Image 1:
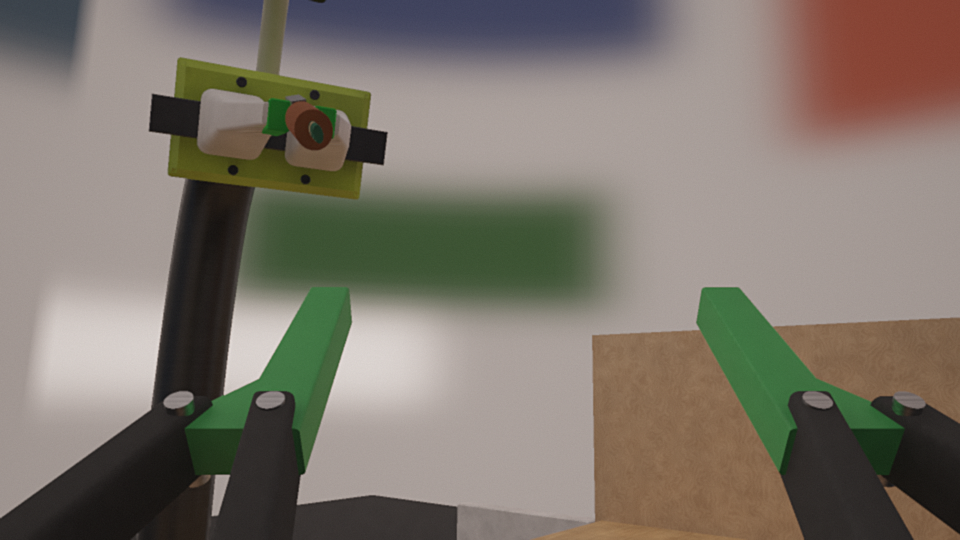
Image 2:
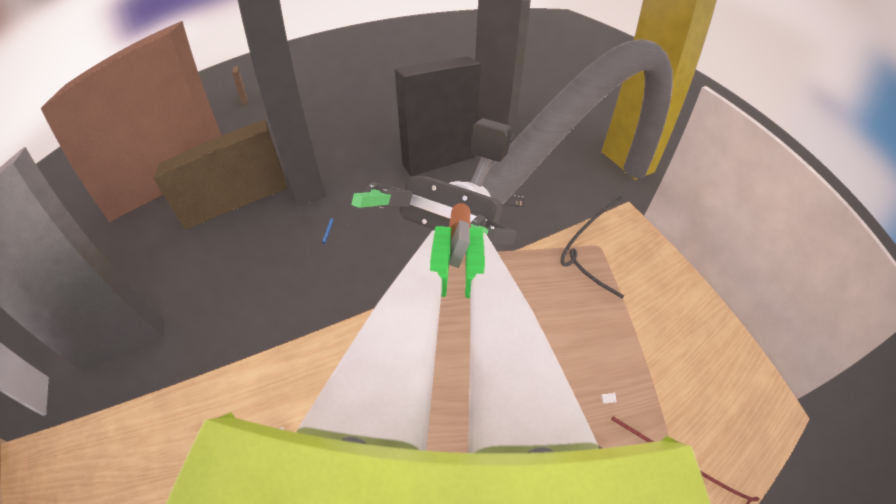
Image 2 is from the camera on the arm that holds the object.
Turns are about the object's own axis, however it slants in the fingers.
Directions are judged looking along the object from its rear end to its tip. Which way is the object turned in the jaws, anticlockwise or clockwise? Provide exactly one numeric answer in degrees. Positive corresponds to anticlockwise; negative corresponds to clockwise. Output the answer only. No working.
-18

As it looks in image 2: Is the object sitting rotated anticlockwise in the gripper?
no

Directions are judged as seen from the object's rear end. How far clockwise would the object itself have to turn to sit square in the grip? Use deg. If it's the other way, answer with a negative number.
-18

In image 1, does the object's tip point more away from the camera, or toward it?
toward
